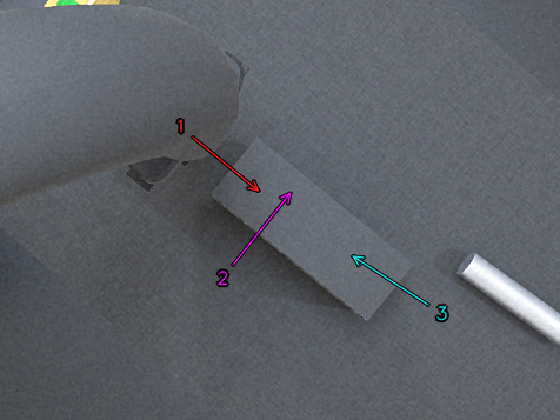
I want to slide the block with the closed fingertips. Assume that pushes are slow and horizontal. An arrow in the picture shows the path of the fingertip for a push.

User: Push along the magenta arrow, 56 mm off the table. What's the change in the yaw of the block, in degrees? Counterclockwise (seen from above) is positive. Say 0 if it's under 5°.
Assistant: -31
